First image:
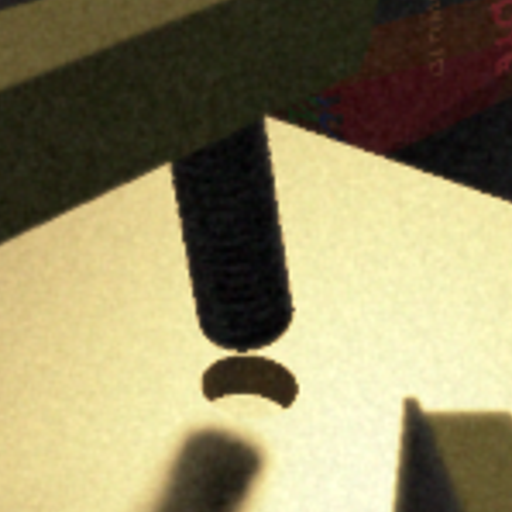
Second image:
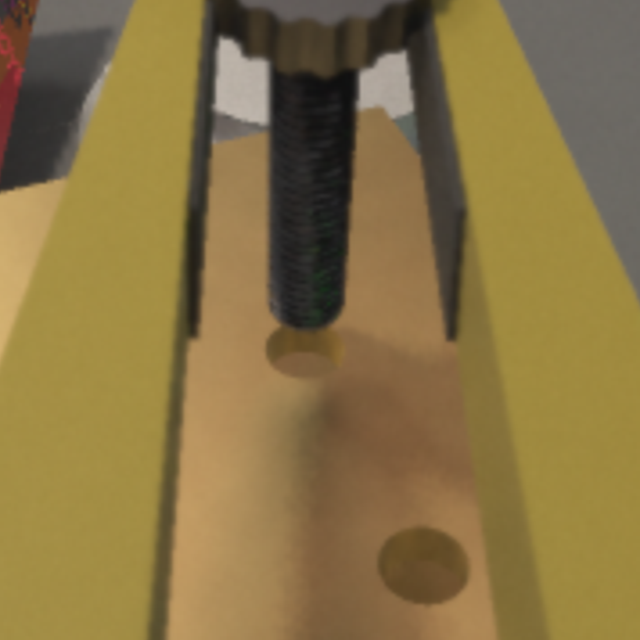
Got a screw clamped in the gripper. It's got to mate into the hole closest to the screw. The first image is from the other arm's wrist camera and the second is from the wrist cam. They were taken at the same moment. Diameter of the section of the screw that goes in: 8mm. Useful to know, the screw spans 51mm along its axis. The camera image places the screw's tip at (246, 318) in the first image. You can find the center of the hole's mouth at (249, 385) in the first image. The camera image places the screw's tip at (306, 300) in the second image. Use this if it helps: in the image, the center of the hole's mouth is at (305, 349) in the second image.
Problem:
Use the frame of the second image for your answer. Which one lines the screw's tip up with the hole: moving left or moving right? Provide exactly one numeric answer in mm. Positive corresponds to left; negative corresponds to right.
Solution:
0.0
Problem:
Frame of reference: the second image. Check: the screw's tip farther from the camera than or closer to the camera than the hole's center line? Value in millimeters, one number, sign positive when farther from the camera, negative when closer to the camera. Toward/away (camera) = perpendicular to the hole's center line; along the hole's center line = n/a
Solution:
-1.0
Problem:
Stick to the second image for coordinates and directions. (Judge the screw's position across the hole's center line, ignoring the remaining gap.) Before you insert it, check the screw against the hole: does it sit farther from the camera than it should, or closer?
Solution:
Closer
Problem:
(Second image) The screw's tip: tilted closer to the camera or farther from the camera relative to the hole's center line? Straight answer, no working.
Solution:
Farther
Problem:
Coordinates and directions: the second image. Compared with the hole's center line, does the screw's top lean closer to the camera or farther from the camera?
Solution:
Closer
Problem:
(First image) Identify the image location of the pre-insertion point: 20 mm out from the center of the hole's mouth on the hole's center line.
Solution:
(268, 192)
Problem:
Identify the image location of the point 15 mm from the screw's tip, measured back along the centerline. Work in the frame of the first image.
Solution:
(224, 189)
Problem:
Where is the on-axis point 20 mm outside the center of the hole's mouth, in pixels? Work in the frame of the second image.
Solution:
(309, 196)
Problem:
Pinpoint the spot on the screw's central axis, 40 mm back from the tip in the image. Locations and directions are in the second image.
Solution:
(315, 29)
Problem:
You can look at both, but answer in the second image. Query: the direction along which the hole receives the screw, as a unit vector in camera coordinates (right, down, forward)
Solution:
[-0.02, 0.87, 0.49]
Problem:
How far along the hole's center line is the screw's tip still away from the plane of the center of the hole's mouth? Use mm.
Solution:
7.6 mm
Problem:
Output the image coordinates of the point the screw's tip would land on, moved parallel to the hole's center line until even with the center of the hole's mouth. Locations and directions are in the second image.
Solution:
(304, 356)
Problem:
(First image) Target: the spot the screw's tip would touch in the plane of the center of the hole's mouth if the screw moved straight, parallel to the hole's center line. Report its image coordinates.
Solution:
(239, 390)
